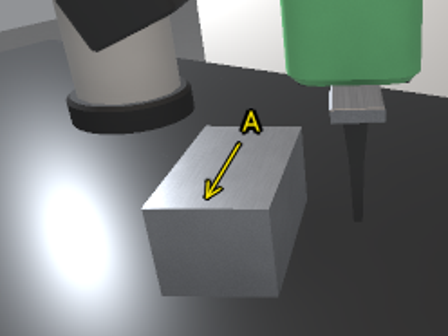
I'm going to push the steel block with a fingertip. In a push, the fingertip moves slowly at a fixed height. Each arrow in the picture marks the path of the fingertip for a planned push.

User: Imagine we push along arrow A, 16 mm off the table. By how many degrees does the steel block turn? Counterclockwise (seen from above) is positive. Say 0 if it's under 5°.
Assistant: 18
